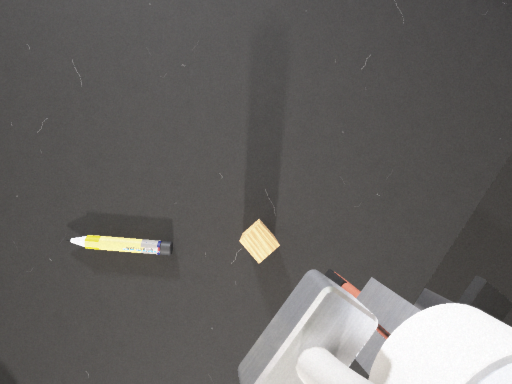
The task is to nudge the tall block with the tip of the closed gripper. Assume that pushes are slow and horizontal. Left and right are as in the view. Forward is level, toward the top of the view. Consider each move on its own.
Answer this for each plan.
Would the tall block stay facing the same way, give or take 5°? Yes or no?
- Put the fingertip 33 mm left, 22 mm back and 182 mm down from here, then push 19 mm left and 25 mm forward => No
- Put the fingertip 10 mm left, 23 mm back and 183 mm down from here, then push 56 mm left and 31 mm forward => No
